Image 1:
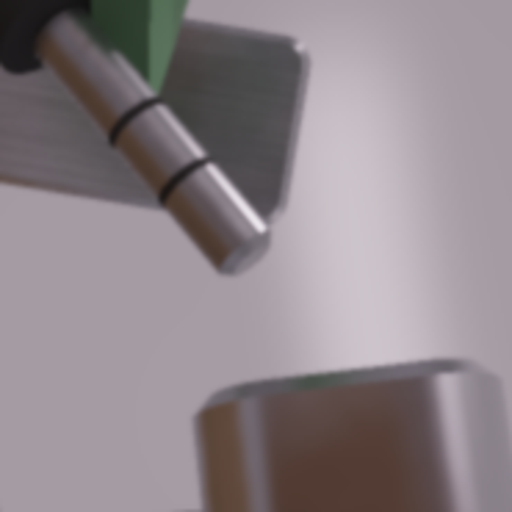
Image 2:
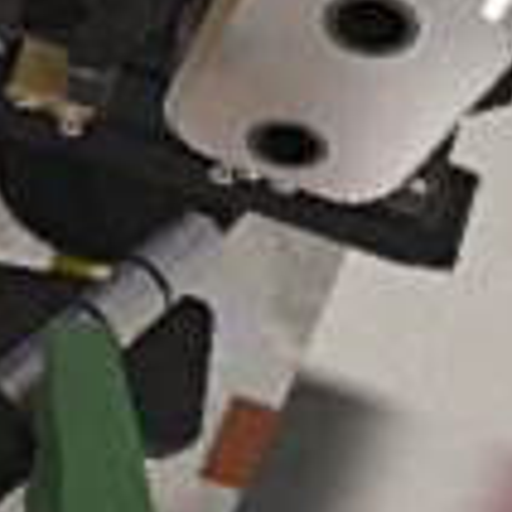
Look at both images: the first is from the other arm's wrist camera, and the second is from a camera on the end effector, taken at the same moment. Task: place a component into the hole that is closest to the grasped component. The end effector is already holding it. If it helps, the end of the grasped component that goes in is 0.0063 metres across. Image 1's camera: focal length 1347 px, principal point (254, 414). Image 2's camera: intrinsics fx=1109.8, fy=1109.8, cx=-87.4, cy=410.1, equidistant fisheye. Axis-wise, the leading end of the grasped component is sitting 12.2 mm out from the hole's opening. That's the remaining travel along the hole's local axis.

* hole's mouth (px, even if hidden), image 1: (338, 385)
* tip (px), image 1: (251, 260)
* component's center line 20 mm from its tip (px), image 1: (118, 101)
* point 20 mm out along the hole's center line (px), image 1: (311, 180)
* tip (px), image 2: (206, 231)
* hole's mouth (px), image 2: (286, 144)
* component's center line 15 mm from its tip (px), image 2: (106, 317)
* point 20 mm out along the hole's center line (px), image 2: (263, 307)
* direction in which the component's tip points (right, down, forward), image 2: [0.75, -0.62, 0.25]
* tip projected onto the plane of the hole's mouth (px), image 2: (223, 137)
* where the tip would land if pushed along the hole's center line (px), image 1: (267, 388)

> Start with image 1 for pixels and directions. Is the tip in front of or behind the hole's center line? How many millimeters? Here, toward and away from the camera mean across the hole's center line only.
3 mm in front

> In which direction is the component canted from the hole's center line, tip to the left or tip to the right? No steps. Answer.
right

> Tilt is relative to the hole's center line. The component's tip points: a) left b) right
b

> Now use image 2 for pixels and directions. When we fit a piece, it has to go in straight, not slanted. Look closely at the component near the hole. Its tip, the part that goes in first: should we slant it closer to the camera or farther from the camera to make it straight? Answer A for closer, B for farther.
A

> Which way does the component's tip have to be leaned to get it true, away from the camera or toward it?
Toward
